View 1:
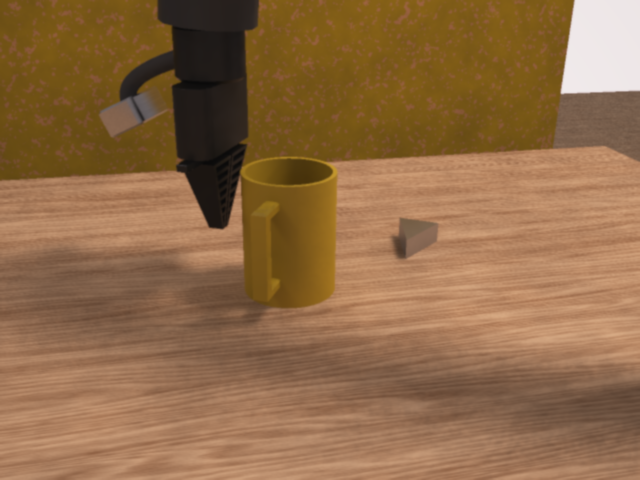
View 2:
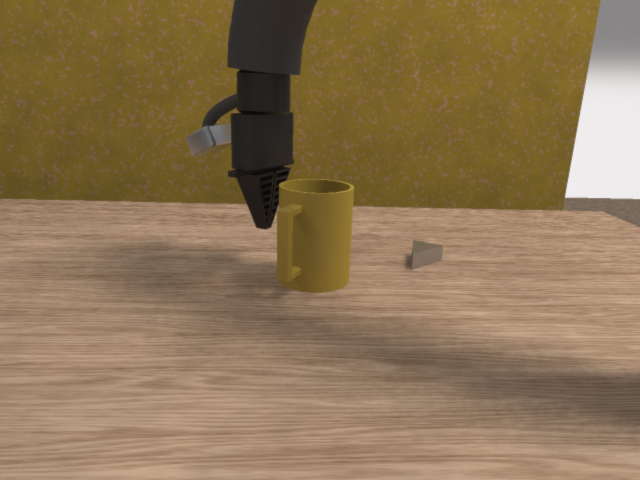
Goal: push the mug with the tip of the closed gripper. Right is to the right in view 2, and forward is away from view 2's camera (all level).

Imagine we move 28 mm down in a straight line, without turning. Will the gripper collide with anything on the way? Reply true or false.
false
